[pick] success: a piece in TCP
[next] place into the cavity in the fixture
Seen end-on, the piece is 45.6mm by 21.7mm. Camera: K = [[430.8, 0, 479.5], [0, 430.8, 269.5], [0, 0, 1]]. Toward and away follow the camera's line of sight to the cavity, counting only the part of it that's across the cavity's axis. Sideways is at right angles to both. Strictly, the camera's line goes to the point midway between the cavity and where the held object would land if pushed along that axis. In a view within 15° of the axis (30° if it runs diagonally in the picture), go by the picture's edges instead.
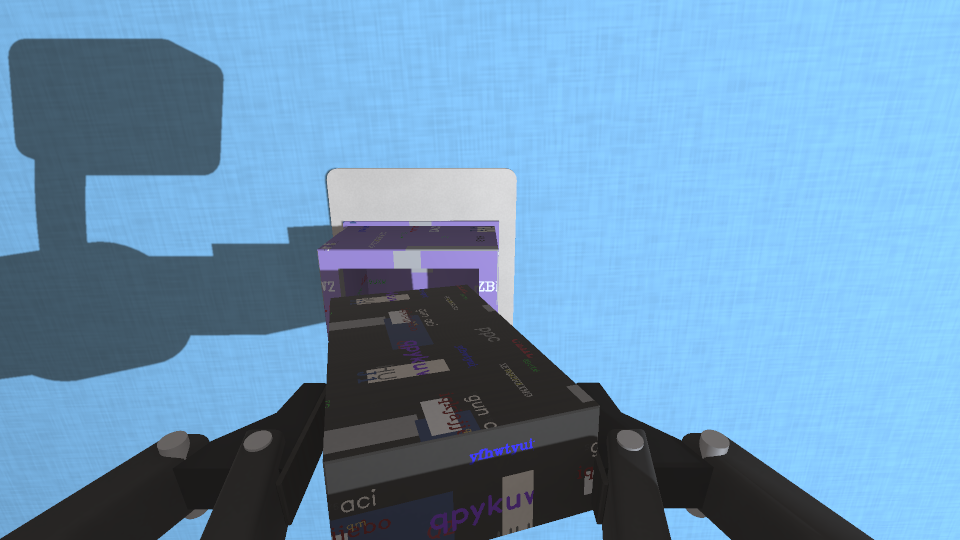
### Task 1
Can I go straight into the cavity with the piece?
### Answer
Not yet. Swing the piece's tail end 15 degrees left and 11 degrees to the far side, pivoting on its tip. Then guide it straight in.
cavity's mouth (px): [410, 303]
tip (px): [403, 321]
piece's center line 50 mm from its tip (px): [434, 392]
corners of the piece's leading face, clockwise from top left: [330, 297], [466, 284], [468, 341], [336, 360]
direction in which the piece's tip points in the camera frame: [-0.31, -0.22, 0.92]
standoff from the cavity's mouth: 14.1 mm
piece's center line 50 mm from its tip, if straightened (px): [368, 413]
